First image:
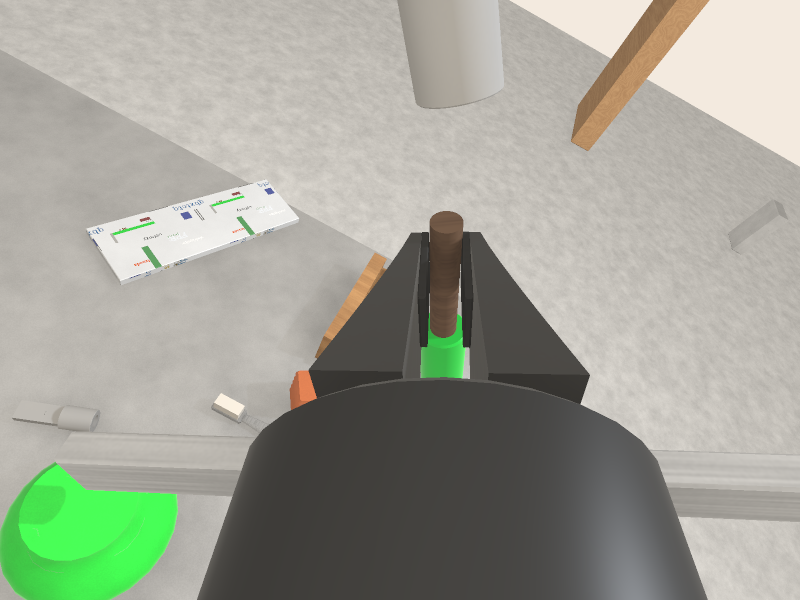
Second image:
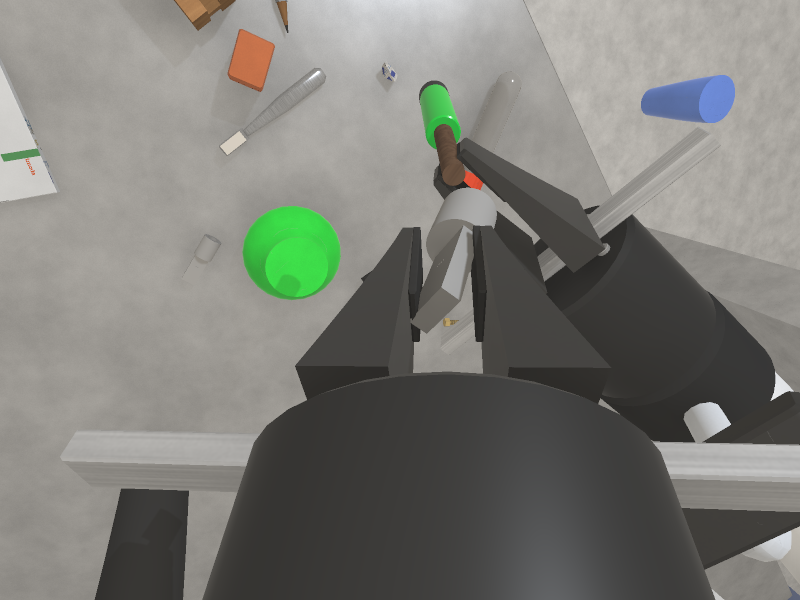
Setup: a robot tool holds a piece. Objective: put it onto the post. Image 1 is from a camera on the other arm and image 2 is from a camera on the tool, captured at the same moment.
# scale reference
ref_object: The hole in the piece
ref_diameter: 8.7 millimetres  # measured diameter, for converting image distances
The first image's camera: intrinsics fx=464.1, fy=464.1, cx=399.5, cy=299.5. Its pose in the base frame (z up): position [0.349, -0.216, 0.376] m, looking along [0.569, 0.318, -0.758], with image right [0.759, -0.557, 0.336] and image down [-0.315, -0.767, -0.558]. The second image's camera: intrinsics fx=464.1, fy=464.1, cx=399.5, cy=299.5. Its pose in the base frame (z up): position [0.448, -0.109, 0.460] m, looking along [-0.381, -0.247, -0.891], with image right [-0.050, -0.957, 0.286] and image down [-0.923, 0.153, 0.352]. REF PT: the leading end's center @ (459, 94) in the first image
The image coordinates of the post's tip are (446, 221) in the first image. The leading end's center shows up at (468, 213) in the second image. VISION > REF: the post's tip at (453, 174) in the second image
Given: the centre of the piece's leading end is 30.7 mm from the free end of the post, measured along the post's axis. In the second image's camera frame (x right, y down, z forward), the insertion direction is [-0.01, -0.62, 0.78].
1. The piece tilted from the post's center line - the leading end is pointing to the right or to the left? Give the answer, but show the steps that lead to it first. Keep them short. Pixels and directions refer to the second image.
Leading end at (468, 213)
30 mm back along its center line: (449, 268)
If it were straight, that would be at (484, 272)
The difference has a component of 33.2 px to the left
At about 4.16 px/mm, that's 33.2 / 4.16 = 8.0 mm
Its back end leans asin(8.0 / 30) = 15° that way, so its leading end points to the right
=> Right
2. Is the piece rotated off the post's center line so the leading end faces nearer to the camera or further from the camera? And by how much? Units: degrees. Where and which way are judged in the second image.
6 degrees further
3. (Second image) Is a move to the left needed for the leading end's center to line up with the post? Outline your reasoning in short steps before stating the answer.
Leading end at (468, 213), post at (453, 174)
Gap along the axis ≈ 30.7 mm
Pushed straight on, it lands at (457, 171)
Its miss has a component of 4.0 px to the right
Scale that way ≈ 2.94 px/mm
Offset = 4.0 / 2.94 = 1.4 mm
=> Yes
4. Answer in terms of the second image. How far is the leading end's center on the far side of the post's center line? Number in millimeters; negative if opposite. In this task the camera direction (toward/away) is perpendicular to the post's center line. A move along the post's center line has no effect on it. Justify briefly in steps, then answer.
The second image: leading end at (468, 213), post at (453, 174)
The first image: leading end at (459, 94), post at (446, 221)
Let g be the gap along the axis, d the offset away from the second image's camera, and s the offset to the right in the second image
s ≈ 1.3 mm
In the second image it looks 11.8 mm out along the axis: 0.41 g + 0.91 d - 0.01 s = 11.8
In the first image it looks 23.3 mm out along the axis: 0.76 g - 0.56 d - 0.33 s = 23.3
Solving: g = 30.6 mm, d = -0.8 mm
=> -0.8
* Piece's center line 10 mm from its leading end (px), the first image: (451, 34)
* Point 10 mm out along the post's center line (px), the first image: (447, 187)
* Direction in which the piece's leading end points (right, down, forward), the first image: [0.21, 0.79, 0.58]
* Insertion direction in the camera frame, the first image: [0.05, 0.64, 0.77]
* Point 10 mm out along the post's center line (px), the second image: (457, 187)
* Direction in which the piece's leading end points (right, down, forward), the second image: [0.27, -0.59, 0.76]
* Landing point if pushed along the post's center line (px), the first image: (453, 221)
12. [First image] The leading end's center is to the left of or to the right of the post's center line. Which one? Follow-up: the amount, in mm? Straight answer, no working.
1.6 mm right
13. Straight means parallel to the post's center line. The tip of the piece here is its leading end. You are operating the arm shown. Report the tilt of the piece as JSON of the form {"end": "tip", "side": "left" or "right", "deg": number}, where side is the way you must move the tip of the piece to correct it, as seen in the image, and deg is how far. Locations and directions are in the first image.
{"end": "tip", "side": "left", "deg": 10}
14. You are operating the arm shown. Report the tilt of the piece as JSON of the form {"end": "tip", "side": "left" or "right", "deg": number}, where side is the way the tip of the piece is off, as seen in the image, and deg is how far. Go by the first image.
{"end": "tip", "side": "right", "deg": 10}
